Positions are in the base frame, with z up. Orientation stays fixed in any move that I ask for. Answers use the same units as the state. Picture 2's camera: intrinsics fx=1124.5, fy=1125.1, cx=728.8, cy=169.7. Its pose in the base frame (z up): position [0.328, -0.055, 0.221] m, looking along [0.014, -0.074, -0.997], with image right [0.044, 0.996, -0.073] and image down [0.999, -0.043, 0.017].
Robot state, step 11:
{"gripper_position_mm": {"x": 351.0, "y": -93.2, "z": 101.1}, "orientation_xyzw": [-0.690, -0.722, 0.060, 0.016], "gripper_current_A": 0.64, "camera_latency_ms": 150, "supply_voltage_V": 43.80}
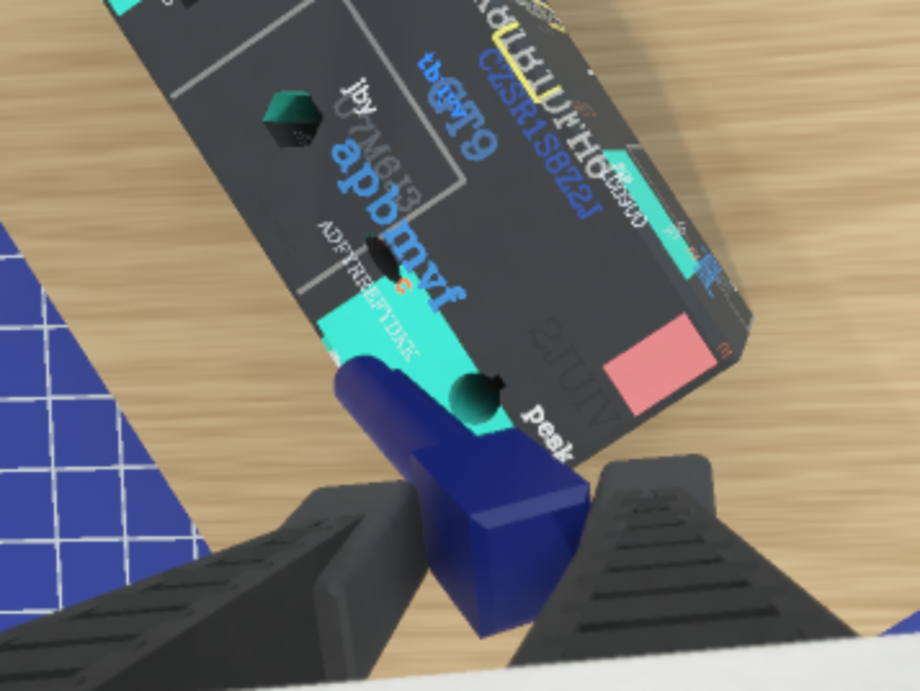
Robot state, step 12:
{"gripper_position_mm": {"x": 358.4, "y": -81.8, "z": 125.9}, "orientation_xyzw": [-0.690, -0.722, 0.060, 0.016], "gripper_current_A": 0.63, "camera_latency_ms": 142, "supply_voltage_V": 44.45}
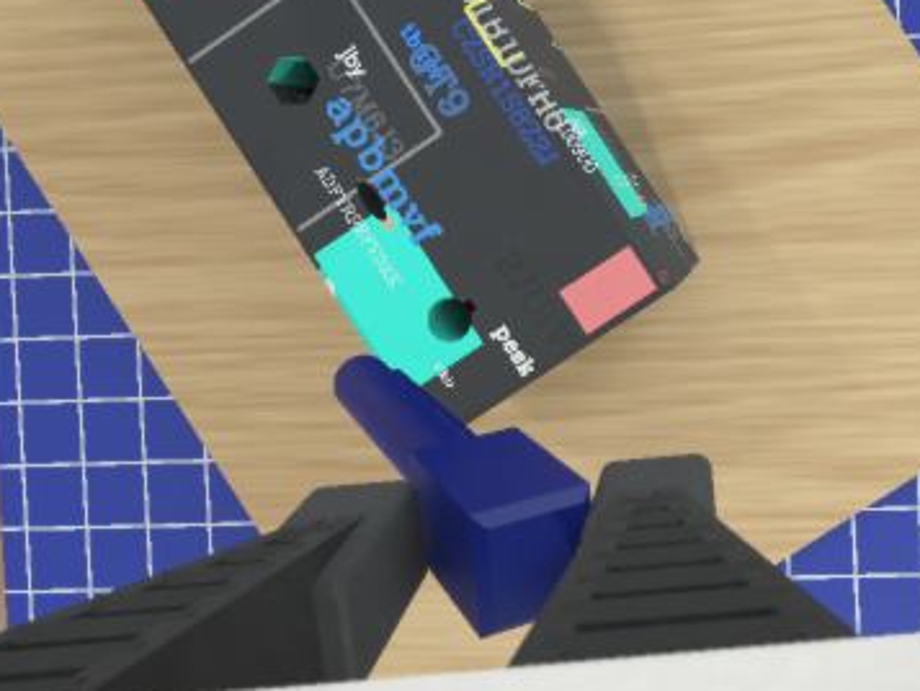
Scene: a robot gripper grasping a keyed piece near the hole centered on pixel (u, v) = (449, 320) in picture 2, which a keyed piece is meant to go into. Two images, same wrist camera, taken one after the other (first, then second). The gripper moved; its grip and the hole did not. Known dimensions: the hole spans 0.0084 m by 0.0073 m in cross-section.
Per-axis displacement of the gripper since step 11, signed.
{"x": 7.4, "y": 11.4, "z": 24.8}

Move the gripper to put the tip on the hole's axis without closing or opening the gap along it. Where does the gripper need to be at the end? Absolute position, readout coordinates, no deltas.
{"x": 356.6, "y": -83.8, "z": 125.9}

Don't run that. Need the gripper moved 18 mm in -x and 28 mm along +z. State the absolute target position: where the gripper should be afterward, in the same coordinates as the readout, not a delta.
{"x": 340.4, "y": -81.8, "z": 153.9}
